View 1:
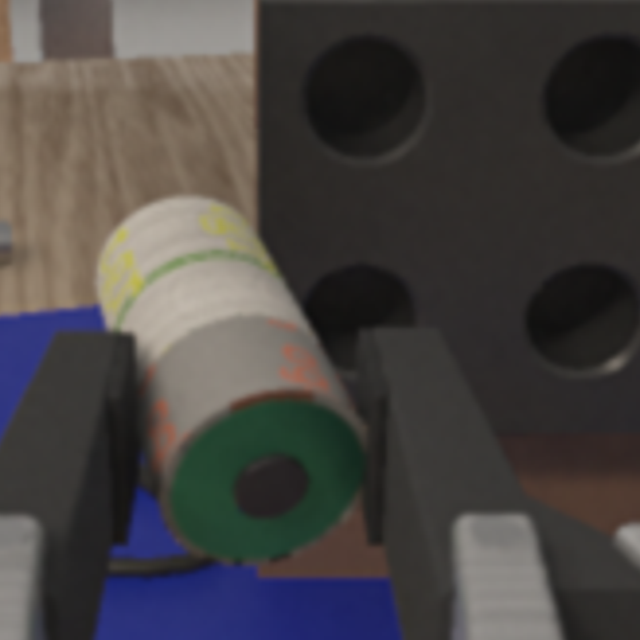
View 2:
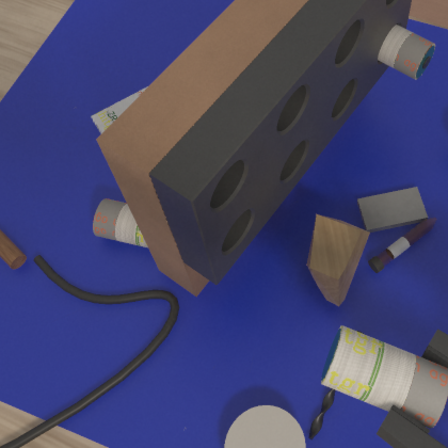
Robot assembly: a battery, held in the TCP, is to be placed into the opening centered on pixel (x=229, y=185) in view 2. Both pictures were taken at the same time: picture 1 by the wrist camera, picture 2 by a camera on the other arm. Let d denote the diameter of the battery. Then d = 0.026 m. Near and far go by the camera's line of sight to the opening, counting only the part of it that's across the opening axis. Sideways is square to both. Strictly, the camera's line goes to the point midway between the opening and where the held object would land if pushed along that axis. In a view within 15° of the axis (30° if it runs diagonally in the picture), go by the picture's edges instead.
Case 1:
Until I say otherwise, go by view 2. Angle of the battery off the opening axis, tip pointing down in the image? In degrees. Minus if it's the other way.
12

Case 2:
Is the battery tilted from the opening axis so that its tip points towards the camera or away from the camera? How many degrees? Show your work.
If it were straight, the battery would be seen about 84° from end-on
It's seen about 96° from end-on
Its tail end leans 96 - 84 = 12° away from the camera, so its tip points towards the camera
Answer: 12° towards
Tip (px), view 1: [180, 271]
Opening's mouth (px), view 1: [366, 101]
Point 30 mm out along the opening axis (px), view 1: [382, 135]
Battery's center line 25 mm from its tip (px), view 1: [218, 362]
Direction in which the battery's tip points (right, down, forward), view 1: [-0.26, -0.45, 0.86]
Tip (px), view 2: [331, 354]
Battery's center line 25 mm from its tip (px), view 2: [385, 375]
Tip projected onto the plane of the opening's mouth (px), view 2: [182, 251]
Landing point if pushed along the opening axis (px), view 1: [200, 135]

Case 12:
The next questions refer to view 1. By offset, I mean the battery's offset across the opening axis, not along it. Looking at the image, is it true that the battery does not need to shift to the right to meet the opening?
No

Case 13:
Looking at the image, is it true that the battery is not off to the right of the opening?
Yes

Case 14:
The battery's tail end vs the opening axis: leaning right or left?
Right
